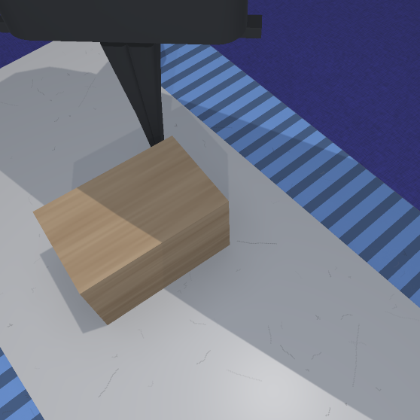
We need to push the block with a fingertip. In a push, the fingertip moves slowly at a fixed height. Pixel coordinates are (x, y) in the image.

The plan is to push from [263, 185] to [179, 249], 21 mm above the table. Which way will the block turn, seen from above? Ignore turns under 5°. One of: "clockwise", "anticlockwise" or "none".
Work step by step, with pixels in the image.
In the image, it goes mostly left.
The center of mass is at [140, 229]. Projected to the push's height, it's at [141, 234].
The push's line passes below the center of mass.
Pushing left, below the center of mass, turns it clockwise.
Answer: clockwise
